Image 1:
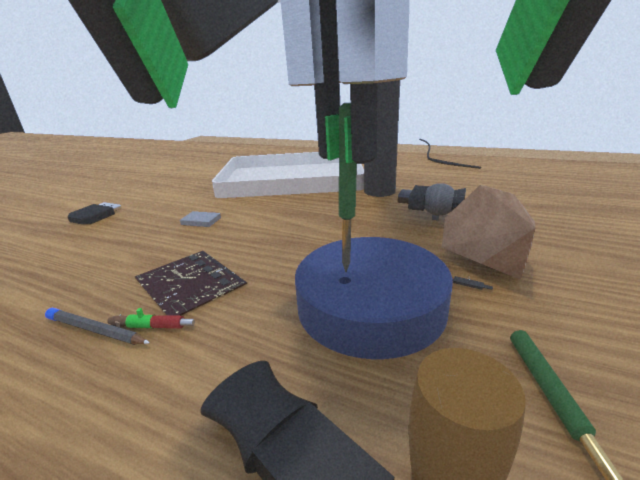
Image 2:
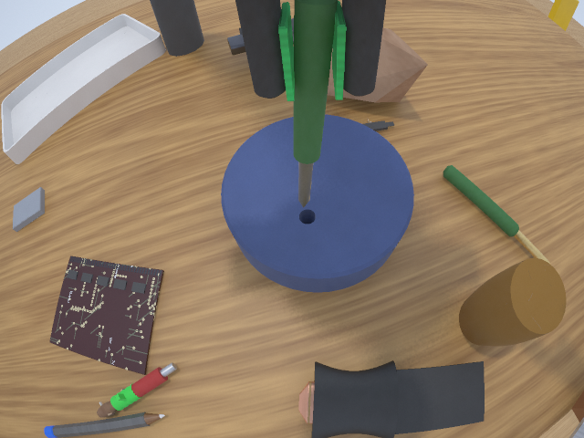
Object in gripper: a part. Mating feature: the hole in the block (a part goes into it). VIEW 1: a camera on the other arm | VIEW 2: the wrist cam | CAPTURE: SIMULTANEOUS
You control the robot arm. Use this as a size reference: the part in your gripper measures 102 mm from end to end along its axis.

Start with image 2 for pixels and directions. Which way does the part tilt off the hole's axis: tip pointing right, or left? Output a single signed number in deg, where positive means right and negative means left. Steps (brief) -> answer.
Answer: Tip at (303, 206)
50 mm back along its center line: (307, 135)
If it were straight, that would be at (300, 135)
The difference has a component of 7.6 px right
At about 2.95 px/mm, that's 7.6 / 2.95 = 2.6 mm
Its top leans asin(2.6 / 50) = 3° that way, so its tip points left
Answer: -3
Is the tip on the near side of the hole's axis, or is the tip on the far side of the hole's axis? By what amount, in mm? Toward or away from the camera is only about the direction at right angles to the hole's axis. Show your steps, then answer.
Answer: Image 2: tip at (303, 206), hole at (307, 216)
Image 1: tip at (345, 272), hole at (344, 280)
Let g be the gap along the axis, d the offset away from image 2's camera, and s the offset to the right in image 2
s ≈ -1.7 mm
In image 2 it looks 4.8 mm out along the axis: 0.46 g + 0.89 d + 0.01 s = 4.8
In image 1 it looks 5.1 mm out along the axis: 0.83 g + 0.43 d - 0.35 s = 5.1
Solving: g = 3.6 mm, d = 3.6 mm
Answer: far side, 3.6 mm
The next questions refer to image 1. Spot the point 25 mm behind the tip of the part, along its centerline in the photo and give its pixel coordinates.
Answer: (346, 238)
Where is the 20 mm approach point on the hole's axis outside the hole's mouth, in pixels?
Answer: (344, 252)
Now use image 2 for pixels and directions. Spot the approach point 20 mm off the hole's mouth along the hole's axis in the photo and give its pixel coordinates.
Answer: (306, 194)
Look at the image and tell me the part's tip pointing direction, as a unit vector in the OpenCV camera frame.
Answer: [-0.02, 0.45, 0.89]
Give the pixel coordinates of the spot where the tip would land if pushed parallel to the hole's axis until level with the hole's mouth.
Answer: (303, 210)
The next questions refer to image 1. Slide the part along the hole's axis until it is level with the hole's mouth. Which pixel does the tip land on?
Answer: (346, 277)
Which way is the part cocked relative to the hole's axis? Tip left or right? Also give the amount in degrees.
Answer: left, 2°
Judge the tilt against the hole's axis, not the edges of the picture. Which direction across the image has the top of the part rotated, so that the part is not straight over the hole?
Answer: Right
